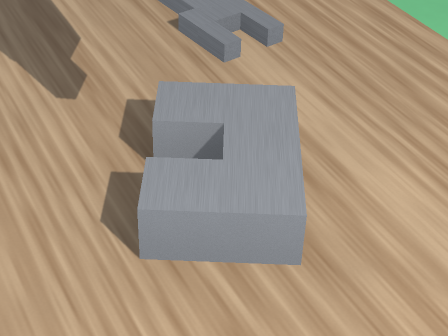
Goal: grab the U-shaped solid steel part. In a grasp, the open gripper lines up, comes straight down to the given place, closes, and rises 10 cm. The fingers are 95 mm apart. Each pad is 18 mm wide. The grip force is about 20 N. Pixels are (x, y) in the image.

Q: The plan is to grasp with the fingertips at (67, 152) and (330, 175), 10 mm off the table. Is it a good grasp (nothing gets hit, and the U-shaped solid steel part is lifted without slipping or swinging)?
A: Yes.
